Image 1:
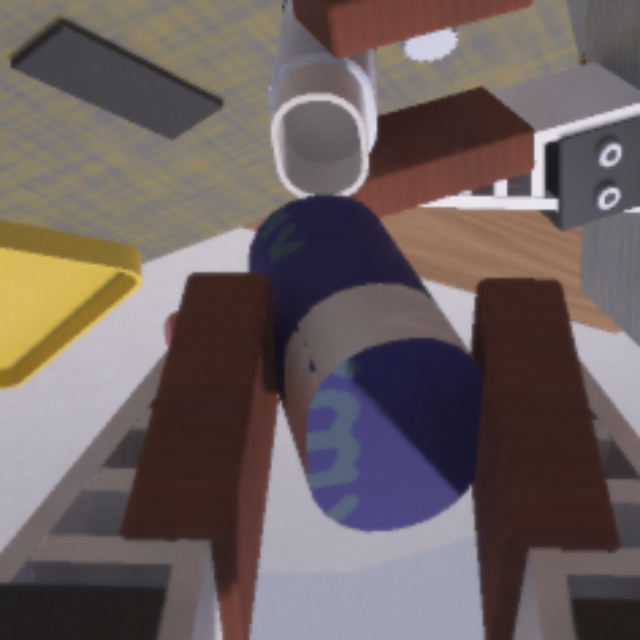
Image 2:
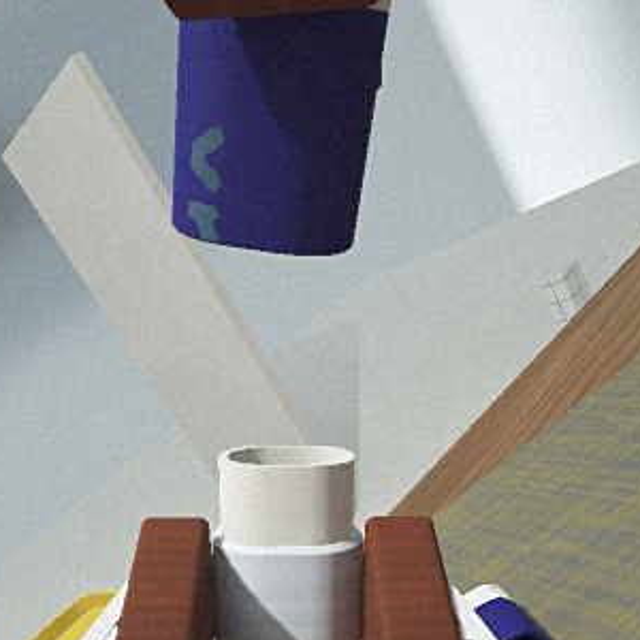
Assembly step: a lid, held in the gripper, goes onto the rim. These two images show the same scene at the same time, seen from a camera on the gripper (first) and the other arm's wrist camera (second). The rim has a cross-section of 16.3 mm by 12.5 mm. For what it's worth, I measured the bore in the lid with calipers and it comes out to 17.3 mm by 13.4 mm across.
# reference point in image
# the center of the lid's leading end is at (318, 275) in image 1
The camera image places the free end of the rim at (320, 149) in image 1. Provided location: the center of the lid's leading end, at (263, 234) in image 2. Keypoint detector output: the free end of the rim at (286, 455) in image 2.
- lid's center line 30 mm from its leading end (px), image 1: (392, 425)
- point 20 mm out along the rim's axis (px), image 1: (313, 232)
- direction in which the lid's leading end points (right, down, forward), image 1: [-0.25, -0.44, 0.86]
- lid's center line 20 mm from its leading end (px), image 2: (283, 25)
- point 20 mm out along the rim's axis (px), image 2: (285, 282)
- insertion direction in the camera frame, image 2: [0.01, 0.96, 0.27]
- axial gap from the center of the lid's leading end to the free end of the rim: 25.2 mm
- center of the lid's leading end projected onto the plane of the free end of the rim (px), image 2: (266, 456)
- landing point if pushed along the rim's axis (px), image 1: (326, 165)

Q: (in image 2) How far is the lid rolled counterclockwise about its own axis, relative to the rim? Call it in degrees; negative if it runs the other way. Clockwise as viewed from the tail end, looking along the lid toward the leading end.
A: -7

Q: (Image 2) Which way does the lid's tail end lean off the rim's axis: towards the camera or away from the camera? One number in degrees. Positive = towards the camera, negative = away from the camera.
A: 16

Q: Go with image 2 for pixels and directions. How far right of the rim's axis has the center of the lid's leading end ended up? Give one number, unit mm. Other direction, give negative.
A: -2.5

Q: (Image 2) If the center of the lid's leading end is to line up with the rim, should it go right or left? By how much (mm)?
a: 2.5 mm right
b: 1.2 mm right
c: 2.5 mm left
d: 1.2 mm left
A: a

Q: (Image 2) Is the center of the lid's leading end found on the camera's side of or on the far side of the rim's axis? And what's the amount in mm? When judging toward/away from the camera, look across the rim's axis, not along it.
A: camera's side, 0.4 mm
